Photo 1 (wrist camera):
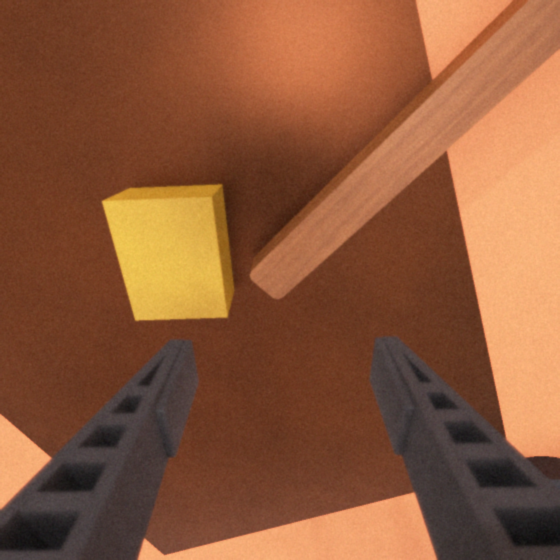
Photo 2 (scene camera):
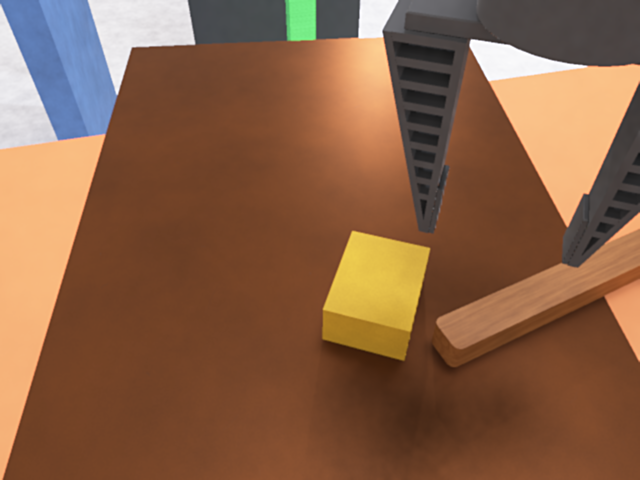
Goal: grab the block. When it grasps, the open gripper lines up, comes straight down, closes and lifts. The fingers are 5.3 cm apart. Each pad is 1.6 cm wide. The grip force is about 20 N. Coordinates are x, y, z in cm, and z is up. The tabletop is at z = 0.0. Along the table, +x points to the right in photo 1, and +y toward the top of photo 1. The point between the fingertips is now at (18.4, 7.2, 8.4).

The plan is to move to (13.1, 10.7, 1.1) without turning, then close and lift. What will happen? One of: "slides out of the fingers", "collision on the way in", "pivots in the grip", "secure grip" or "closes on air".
secure grip

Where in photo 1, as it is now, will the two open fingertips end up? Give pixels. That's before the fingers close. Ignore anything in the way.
(108, 193) and (224, 191)

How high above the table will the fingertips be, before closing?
1.1 cm
